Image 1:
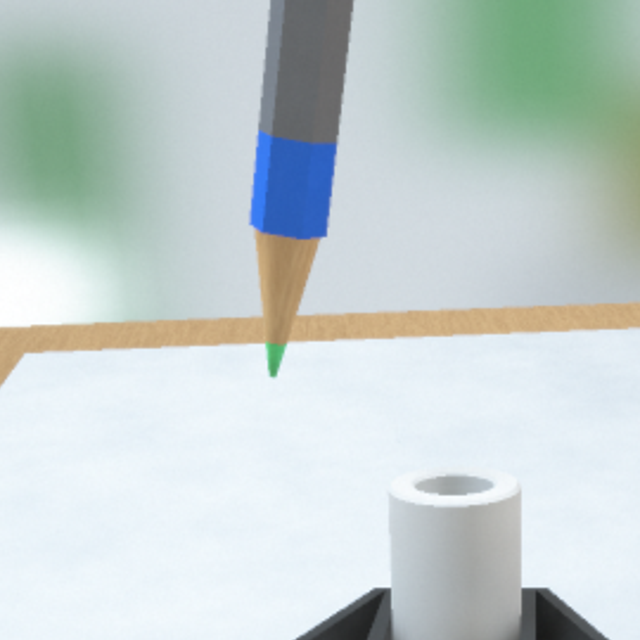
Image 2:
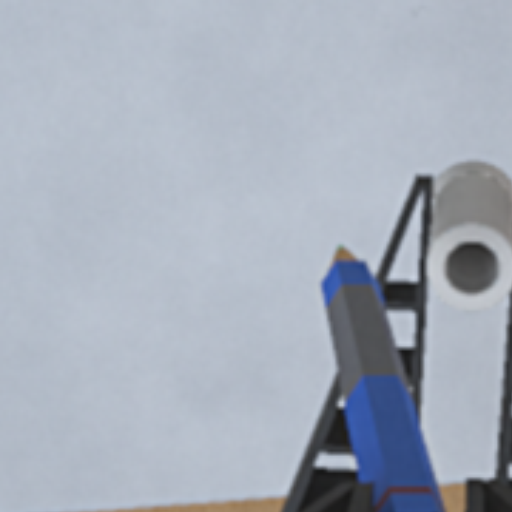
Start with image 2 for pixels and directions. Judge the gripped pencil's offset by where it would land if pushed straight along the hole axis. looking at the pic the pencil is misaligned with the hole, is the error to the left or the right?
to the left
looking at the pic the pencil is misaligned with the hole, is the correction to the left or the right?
to the right
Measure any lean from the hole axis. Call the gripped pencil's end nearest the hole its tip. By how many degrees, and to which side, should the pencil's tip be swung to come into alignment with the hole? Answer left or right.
9 degrees, right
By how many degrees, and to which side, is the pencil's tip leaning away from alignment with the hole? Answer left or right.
9 degrees, left
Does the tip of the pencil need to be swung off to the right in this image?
Yes.
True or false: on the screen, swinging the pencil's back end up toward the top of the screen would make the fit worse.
False
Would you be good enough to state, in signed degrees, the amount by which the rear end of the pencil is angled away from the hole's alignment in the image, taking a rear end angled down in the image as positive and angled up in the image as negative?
+5°
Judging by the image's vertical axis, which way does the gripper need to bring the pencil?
Down
